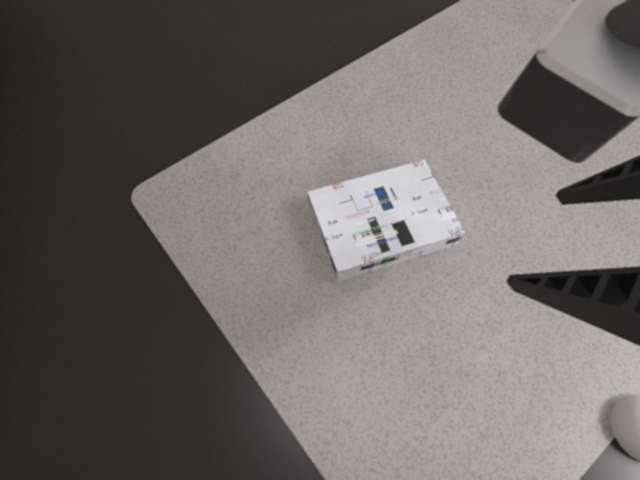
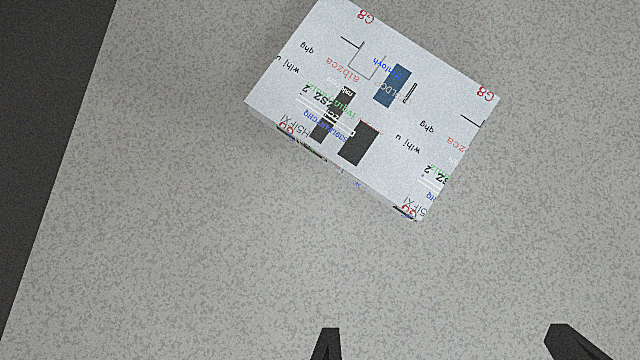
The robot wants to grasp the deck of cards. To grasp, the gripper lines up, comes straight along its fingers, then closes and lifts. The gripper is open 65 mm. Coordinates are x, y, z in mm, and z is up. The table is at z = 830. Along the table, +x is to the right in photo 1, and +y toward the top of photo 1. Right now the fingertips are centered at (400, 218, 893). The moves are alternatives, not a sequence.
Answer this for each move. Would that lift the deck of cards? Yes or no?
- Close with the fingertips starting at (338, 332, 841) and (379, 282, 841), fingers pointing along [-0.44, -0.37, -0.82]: No
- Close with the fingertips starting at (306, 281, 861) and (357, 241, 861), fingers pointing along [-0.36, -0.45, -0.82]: No
